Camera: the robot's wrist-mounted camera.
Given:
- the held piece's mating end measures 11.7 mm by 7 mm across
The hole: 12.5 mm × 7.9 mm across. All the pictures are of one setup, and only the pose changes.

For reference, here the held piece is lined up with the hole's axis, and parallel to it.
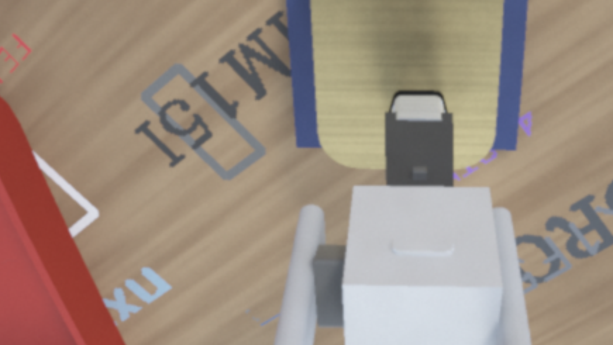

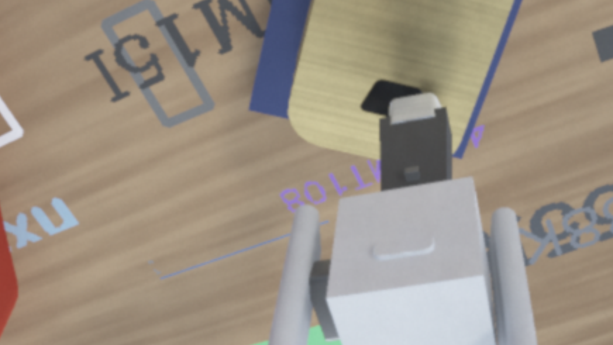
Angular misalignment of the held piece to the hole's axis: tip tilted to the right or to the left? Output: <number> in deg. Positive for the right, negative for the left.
2
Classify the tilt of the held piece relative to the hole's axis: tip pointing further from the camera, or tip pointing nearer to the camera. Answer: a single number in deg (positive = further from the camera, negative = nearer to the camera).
1
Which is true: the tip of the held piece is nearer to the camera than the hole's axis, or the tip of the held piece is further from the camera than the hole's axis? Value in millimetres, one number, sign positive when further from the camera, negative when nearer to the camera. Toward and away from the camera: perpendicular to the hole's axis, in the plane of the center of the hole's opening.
2
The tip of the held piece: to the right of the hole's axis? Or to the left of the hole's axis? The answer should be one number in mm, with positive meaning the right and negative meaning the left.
4
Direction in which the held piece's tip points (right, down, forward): [0.08, -0.58, 0.81]
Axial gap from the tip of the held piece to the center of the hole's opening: 2 mm

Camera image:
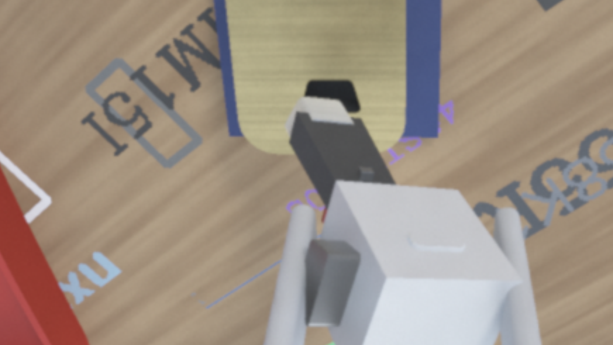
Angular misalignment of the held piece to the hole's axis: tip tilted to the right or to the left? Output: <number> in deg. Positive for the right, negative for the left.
-20
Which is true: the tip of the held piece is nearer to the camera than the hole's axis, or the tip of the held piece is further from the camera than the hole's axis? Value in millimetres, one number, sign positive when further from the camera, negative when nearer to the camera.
-2
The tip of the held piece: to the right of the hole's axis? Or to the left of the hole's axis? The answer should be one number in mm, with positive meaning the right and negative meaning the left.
-2
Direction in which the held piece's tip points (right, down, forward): [-0.27, -0.56, 0.79]
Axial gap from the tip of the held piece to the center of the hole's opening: 12 mm

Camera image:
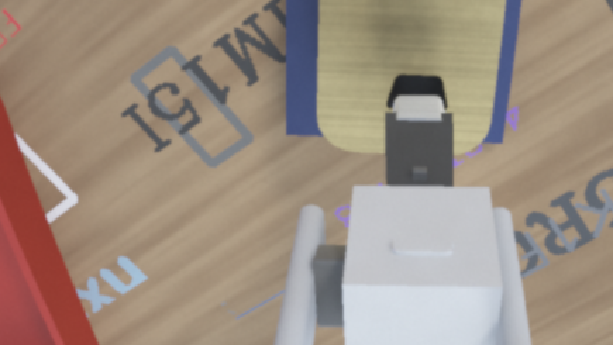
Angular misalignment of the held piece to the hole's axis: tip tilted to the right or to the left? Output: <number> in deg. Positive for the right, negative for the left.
3
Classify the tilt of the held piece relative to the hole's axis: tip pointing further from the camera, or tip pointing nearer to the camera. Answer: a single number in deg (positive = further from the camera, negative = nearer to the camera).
-1
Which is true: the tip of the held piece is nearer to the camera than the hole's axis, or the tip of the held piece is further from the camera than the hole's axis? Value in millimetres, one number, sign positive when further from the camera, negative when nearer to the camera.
1
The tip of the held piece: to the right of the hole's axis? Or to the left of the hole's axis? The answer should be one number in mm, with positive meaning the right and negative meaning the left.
0
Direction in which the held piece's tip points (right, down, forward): [0.08, -0.58, 0.81]
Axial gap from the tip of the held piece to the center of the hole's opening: 5 mm

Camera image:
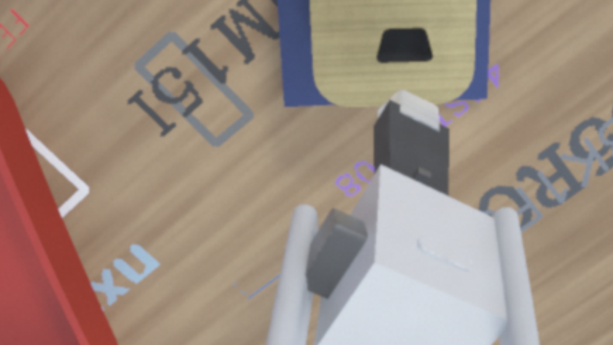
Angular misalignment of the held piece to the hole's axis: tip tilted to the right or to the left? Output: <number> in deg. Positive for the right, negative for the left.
8
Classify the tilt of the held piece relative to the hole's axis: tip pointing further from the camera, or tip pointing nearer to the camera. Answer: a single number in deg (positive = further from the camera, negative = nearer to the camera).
-3
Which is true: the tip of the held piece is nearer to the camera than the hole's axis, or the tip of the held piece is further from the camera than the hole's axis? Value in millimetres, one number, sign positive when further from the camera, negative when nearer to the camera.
6
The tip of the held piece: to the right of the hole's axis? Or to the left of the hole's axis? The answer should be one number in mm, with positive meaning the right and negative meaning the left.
-3
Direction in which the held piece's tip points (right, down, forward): [0.08, -0.58, 0.81]
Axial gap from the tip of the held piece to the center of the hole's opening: 22 mm

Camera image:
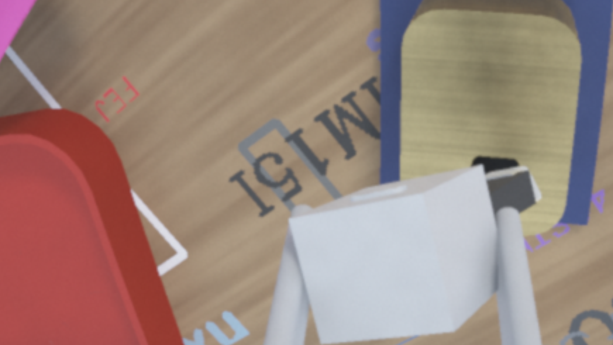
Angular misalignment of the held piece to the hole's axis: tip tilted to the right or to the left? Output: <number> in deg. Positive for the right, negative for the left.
16
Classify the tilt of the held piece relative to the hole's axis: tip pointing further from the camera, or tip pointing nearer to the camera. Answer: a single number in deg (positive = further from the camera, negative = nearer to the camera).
14
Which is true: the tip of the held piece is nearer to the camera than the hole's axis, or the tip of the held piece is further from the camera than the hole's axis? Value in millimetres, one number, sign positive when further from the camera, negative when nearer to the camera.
-2
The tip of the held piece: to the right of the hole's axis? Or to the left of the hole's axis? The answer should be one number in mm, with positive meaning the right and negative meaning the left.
3
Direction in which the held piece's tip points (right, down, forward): [0.48, -0.21, 0.85]
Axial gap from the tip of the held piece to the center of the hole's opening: 9 mm

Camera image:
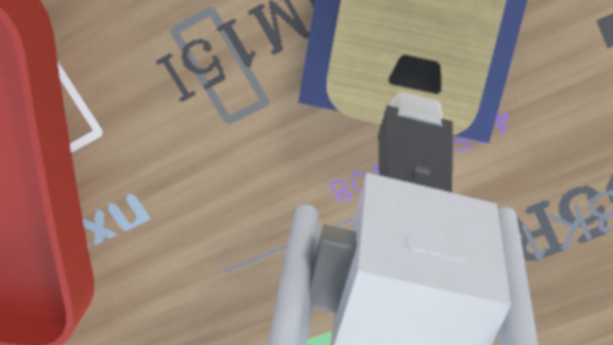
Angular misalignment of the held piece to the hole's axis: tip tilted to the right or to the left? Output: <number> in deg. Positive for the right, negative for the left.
-3
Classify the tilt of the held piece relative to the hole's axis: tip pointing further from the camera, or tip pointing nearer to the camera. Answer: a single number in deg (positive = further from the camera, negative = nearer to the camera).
-6
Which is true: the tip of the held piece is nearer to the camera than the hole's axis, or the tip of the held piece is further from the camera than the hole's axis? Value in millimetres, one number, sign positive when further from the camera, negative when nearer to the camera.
-2
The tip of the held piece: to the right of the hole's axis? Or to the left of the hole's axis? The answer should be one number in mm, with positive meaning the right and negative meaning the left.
0
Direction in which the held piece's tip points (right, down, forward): [0.08, -0.58, 0.81]
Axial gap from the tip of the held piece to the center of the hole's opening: 28 mm

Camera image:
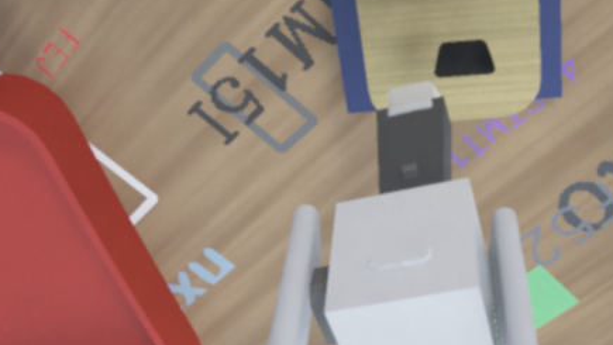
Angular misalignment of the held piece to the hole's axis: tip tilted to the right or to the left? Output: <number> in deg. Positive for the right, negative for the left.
0
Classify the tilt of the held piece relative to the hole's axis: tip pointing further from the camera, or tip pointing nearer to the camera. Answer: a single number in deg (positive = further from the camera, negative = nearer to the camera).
-3
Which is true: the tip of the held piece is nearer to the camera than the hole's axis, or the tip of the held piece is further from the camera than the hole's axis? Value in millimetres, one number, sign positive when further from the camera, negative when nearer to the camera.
3
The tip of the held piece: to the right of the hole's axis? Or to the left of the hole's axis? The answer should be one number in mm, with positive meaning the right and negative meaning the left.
-10
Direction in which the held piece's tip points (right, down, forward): [0.07, -0.63, 0.78]
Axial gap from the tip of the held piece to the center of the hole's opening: 10 mm
